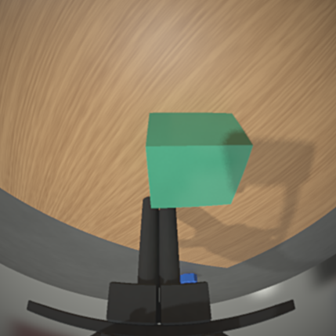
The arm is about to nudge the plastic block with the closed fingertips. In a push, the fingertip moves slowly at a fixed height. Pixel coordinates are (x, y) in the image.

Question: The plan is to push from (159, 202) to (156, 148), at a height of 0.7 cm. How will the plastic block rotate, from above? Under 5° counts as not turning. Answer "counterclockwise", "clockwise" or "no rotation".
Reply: clockwise
